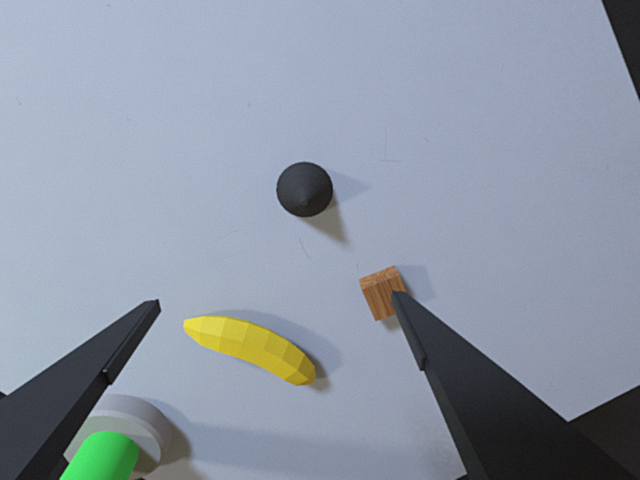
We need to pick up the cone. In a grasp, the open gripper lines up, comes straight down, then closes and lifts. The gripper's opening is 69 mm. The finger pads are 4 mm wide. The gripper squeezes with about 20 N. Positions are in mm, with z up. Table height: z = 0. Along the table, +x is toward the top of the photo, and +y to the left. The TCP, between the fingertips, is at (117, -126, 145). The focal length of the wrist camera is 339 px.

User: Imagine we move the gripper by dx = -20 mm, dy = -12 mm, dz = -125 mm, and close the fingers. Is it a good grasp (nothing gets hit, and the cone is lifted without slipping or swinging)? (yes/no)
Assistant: no
